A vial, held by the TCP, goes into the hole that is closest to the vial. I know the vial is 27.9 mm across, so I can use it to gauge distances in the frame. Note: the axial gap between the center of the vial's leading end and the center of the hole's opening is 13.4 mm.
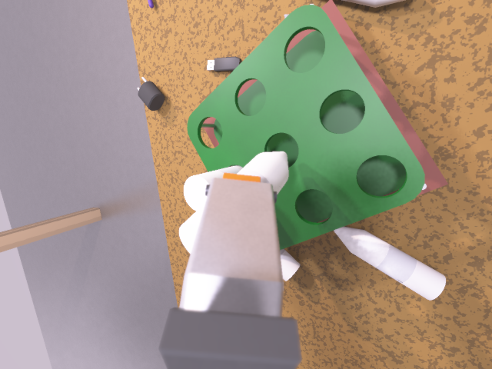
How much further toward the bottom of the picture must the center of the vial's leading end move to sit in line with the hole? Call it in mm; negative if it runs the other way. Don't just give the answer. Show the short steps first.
Tip at [282, 155], hole at [280, 151]
Gap along the axis ≈ 13.4 mm
Pushed straight in, it lands at [288, 154]
Its miss has a component of 4.6 px toward the bottom of the picture
Scale that way ≈ 1.2 px/mm
Offset = 4.6 / 1.2 = 3.8 mm
Answer: -3.8
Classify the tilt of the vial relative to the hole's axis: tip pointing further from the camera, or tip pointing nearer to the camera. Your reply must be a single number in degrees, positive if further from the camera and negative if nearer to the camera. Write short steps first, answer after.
Tip at [282, 155]
30 mm back along its center line: [266, 174]
If it were straight, that would be at [267, 159]
The difference has a component of 4.8 px further from the camera
At about 1.35 px/mm, that's 4.8 / 1.35 = 3.6 mm
Its tail end leans asin(3.6 / 30) = 7° that way, so its tip points nearer to the camera
Answer: -7
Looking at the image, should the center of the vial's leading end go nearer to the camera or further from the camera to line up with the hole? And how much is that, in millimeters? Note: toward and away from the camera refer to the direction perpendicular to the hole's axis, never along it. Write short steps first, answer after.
Tip at [282, 155], hole at [280, 151]
Gap along the axis ≈ 13.4 mm
Pushed straight in, it lands at [288, 154]
Its miss has a component of 6.9 px nearer to the camera
Scale that way ≈ 1.15 px/mm
Offset = 6.9 / 1.15 = 6.0 mm
Answer: 6.0 mm further
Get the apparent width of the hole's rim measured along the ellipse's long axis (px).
37
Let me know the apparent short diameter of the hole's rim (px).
34
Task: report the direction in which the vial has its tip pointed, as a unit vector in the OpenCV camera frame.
[0.48, -0.51, 0.71]
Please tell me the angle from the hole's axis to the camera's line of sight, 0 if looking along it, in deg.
21
